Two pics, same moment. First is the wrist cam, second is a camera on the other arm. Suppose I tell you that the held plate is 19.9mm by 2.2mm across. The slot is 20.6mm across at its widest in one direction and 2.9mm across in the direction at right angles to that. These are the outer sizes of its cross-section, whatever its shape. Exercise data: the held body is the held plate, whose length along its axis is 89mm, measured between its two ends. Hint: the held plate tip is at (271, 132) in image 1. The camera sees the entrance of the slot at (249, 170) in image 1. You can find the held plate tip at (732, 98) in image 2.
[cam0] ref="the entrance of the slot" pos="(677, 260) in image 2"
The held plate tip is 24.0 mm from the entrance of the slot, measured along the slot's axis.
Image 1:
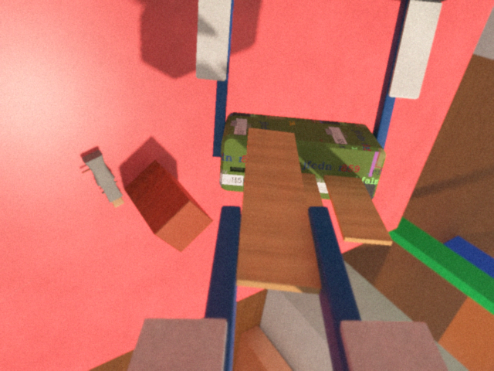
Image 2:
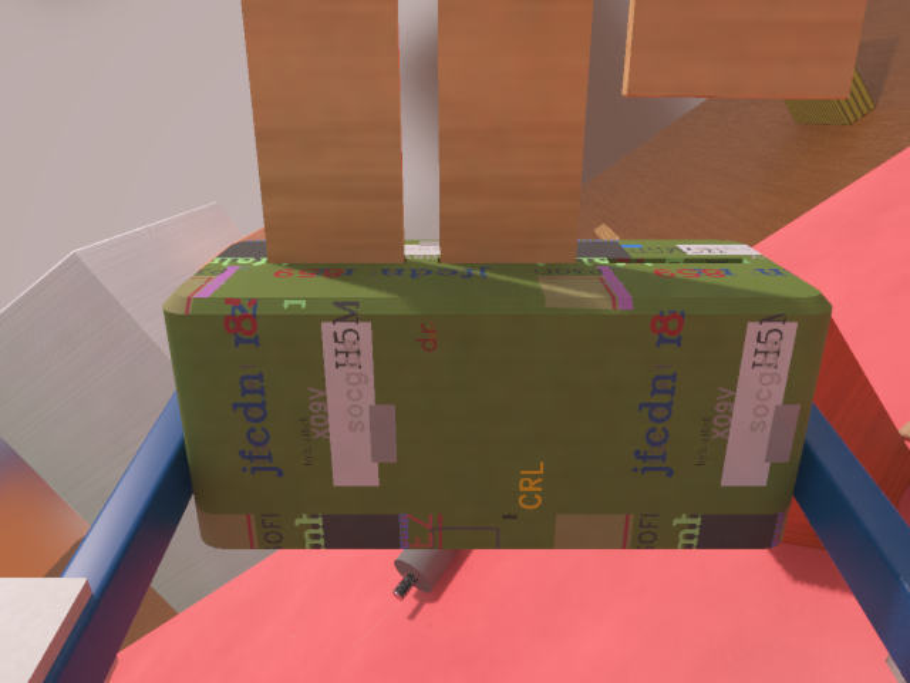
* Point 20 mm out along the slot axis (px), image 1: (248, 189)
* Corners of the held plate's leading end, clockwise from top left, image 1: (248, 127), (294, 132), (293, 137), (248, 132)
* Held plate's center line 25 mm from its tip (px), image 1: (272, 159)
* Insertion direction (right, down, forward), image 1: [0.03, -0.49, 0.87]
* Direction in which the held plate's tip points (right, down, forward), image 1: [0.04, -0.52, 0.85]
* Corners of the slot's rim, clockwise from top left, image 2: (605, 258), (743, 258), (750, 263), (609, 263)
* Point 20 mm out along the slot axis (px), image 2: (694, 118)
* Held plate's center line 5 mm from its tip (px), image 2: (740, 38)
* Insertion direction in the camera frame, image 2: [0.00, 0.93, 0.37]
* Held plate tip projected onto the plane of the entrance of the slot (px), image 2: (698, 340)
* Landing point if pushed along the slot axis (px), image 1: (269, 114)
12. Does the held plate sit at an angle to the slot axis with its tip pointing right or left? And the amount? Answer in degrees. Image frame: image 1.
1° right
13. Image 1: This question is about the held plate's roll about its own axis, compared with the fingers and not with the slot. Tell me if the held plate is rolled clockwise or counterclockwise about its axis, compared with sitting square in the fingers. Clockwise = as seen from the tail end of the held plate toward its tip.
Clockwise
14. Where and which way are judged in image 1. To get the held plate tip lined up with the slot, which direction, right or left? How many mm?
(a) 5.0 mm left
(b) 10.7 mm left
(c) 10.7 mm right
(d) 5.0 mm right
b
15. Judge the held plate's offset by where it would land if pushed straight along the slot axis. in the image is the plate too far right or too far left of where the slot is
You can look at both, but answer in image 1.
too far right
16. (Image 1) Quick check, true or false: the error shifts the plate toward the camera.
True
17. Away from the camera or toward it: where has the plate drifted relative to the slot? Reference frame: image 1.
Toward it
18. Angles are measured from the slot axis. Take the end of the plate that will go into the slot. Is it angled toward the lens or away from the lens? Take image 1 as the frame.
Toward the lens
